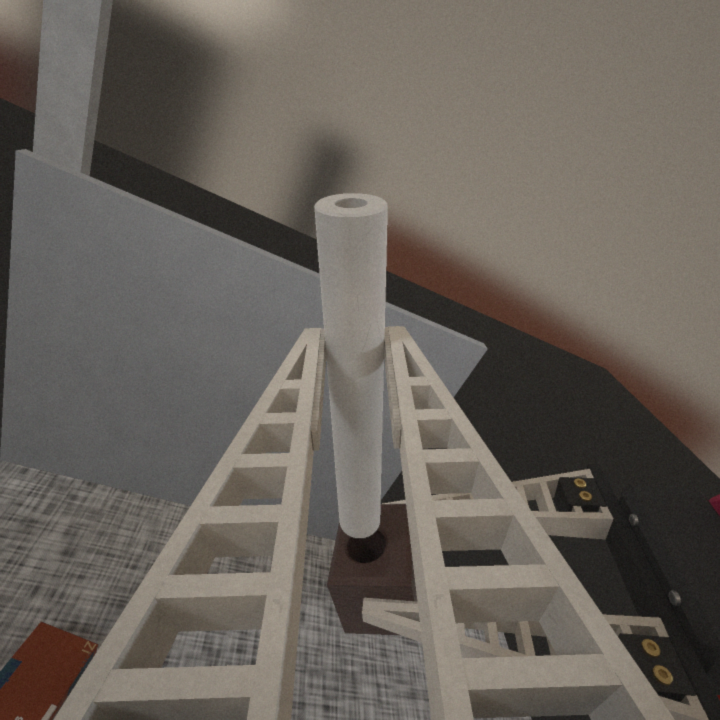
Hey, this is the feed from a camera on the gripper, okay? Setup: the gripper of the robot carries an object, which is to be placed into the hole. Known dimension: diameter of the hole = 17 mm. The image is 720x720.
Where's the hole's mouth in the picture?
(365, 543)
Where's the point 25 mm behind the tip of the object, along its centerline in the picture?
(358, 481)
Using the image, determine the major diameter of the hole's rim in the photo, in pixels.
40 px
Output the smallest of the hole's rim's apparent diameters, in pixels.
34 px
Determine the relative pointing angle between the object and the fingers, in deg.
90°
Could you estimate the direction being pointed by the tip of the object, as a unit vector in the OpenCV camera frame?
[0.01, 0.80, 0.61]
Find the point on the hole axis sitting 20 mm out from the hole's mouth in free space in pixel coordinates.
(357, 511)
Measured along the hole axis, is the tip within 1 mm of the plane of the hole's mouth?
No
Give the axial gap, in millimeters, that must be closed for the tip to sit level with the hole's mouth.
15.5 mm
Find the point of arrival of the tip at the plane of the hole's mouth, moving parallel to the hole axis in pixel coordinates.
(366, 543)
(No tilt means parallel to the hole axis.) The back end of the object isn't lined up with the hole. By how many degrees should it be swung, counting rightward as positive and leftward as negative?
-8°
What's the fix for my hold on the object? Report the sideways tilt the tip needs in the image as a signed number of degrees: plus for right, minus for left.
8°
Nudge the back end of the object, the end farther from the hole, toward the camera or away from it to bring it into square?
Away from it
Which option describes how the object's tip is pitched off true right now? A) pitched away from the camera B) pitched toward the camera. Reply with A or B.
A
